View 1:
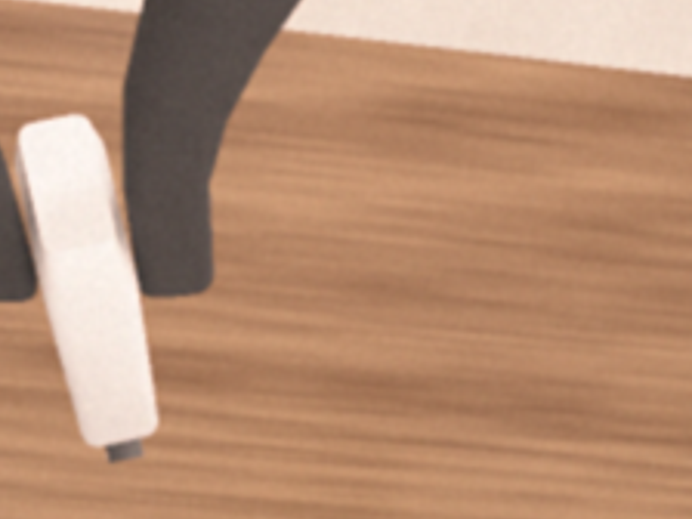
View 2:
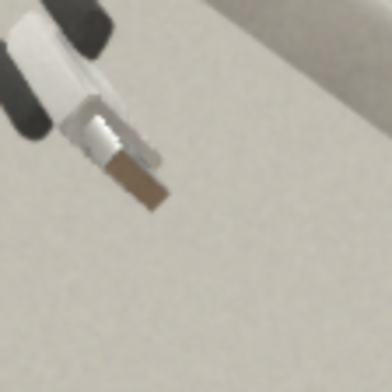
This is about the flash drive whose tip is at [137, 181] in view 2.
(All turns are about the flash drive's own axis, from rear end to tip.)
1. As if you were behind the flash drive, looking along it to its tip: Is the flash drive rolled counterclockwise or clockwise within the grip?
counterclockwise

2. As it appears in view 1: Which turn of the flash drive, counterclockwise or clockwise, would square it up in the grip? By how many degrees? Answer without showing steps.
clockwise, 12°

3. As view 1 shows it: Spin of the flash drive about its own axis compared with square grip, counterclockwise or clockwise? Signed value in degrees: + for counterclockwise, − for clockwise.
12

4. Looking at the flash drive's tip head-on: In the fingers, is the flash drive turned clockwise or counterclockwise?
clockwise
